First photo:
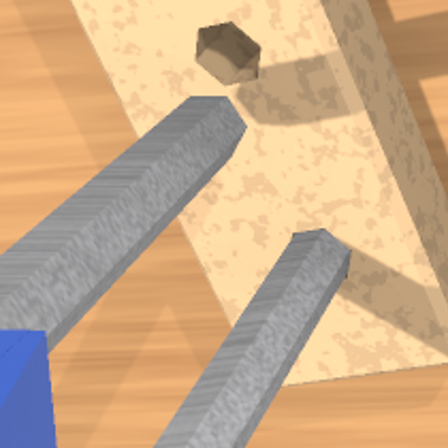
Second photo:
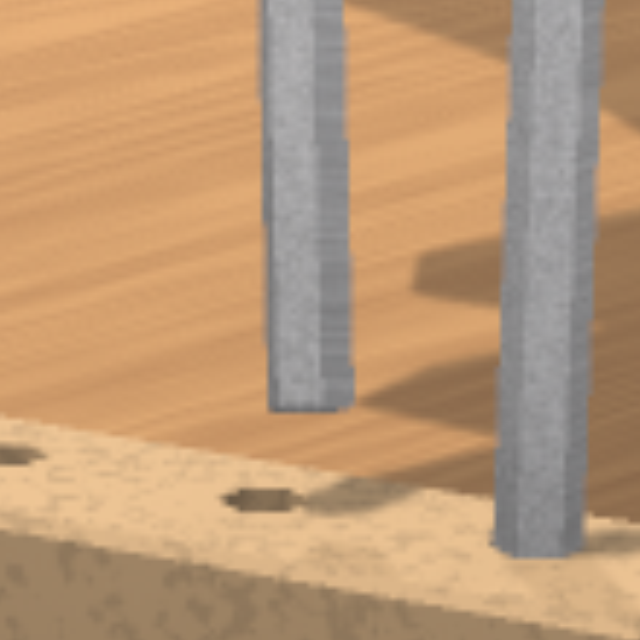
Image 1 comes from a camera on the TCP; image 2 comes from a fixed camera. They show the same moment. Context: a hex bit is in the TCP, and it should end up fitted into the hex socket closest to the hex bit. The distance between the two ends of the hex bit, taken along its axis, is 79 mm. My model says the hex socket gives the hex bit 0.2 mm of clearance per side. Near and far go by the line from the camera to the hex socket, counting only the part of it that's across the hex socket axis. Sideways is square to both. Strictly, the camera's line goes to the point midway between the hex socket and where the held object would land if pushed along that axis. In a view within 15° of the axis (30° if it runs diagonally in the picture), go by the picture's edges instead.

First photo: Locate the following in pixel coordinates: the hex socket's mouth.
(227, 54)

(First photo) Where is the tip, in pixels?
(212, 125)

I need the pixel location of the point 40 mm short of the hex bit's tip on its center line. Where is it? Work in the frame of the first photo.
(63, 267)

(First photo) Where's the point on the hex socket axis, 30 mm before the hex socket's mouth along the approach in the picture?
(84, 214)

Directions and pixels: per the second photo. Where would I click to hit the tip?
(311, 411)

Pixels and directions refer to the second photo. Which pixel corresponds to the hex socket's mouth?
(264, 499)

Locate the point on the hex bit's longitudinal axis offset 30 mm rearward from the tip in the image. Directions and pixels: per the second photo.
(301, 39)

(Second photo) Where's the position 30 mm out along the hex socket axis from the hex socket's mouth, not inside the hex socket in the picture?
(275, 136)

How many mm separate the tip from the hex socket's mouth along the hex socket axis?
7.9 mm

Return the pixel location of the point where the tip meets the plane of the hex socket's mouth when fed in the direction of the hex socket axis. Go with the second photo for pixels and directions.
(308, 506)

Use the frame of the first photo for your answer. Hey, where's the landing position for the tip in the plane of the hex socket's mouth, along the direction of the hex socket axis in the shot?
(244, 87)

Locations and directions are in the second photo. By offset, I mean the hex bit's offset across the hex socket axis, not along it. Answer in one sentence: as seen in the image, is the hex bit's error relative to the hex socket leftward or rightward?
Its error is rightward.

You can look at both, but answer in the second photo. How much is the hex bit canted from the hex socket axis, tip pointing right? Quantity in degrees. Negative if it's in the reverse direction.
+3

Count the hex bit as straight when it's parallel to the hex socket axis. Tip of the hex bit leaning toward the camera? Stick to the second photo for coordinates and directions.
Yes

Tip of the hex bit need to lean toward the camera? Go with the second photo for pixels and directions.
No

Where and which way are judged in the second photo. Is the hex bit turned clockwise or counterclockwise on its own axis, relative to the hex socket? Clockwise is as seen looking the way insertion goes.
clockwise

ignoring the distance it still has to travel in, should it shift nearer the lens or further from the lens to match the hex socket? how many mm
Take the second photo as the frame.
further from the lens, 1.9 mm

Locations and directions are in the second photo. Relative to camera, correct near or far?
Far

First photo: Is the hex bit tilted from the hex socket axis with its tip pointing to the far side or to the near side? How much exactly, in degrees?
far side, 18 degrees

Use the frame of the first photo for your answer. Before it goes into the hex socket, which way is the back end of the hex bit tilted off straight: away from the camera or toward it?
The back end is tilted 18° toward the camera.

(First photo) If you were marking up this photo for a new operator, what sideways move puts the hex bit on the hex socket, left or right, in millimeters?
Left, 3.4 mm

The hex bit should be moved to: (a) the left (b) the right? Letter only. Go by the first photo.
a
